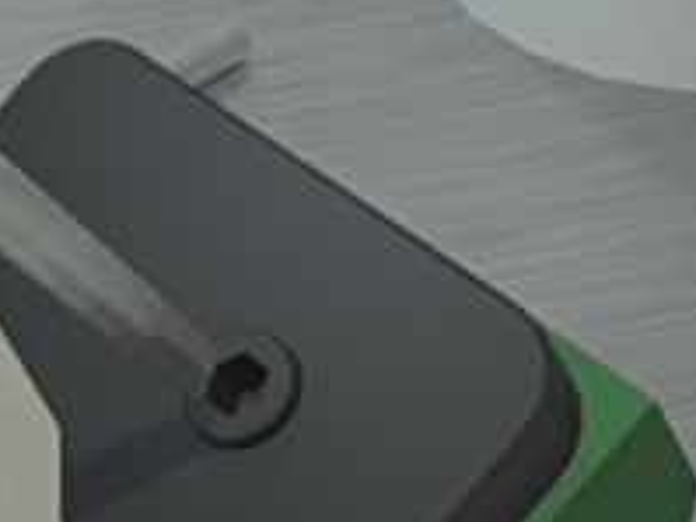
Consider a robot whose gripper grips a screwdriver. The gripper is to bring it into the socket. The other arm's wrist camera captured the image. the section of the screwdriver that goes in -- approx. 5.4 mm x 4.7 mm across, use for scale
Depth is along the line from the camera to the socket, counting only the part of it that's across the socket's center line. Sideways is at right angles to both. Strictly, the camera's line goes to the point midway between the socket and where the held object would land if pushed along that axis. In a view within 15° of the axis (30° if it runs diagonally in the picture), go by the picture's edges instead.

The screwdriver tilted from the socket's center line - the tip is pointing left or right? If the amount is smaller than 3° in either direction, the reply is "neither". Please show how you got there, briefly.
Tip at (191,365)
20 mm back along its center line: (71,264)
If it were straight, that would be at (87,255)
The difference has a component of 18.3 px left
At about 13.18 px/mm, that's 18.3 / 13.18 = 1.4 mm
Its tail end leans asin(1.4 / 20) = 4° that way, so its tip points right
Final answer: right
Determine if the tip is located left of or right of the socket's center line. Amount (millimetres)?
left, 1.8 mm
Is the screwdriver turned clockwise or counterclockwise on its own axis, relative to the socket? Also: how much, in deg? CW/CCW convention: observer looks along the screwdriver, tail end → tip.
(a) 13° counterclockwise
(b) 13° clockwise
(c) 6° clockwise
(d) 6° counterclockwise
d
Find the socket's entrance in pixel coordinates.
(236,384)
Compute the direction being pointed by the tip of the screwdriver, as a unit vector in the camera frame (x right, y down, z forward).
[0.51, 0.26, 0.82]
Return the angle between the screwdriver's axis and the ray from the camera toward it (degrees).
37°
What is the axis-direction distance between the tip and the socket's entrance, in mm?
7.5 mm
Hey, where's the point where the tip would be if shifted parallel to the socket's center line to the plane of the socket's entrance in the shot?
(225,401)
